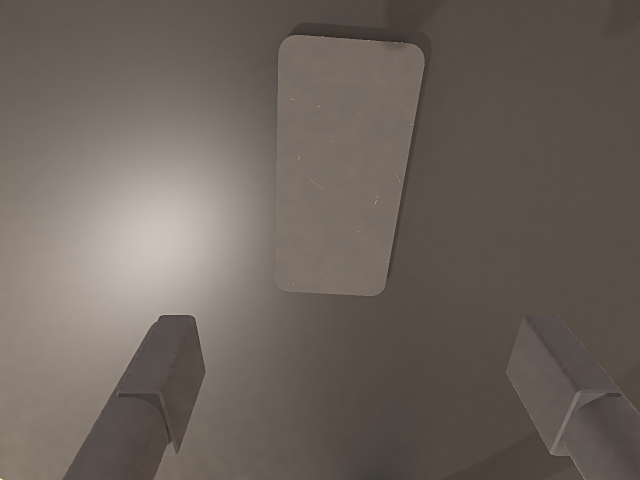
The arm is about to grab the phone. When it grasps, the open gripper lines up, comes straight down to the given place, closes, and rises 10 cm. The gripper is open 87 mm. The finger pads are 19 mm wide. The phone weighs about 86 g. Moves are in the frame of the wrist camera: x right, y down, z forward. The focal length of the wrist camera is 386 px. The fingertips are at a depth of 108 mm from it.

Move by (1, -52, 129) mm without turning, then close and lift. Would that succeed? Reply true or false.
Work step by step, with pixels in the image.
Open fingertips: (266, 203) and (408, 203)
Their height above the table: 6 mm
Way in: clear.
The fingers overlap it by 3 mm from their tips.
Width at the pads: 75 mm
Once gripped, the pads press on it head-on.
Weight: about 86 g
Center of mass: (339, 184), 12 mm horizontally from the middle of where it's gripped
The pads can hold that.
Answer: true

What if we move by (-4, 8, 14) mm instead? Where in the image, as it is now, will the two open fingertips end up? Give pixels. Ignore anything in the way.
(201, 359) and (477, 359)

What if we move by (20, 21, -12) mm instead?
(266, 441) and (617, 440)

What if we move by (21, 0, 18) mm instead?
(282, 330) and (549, 329)

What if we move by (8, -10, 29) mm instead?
(250, 293) and (495, 293)

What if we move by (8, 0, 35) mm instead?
(253, 319) and (489, 319)

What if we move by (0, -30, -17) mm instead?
(179, 235) and (549, 235)
